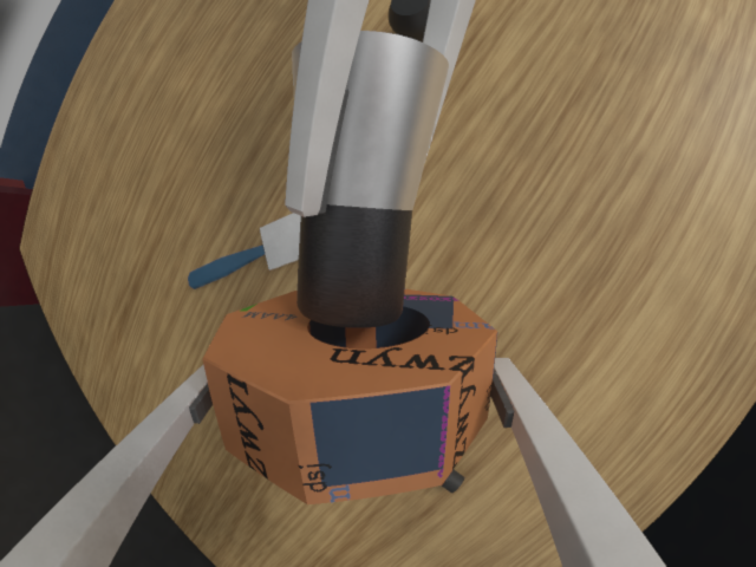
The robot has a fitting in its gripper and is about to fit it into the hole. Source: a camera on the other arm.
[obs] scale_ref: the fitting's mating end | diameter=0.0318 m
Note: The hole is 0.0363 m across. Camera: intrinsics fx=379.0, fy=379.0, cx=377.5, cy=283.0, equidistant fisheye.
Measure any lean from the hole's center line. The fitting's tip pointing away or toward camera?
toward
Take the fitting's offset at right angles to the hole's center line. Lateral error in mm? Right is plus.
-5.5 mm
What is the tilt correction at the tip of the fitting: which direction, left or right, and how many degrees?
Right, 6.4°
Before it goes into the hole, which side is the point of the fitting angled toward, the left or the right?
It's angled toward the left.
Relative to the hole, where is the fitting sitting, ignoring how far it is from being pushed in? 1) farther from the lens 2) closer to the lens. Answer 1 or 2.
1
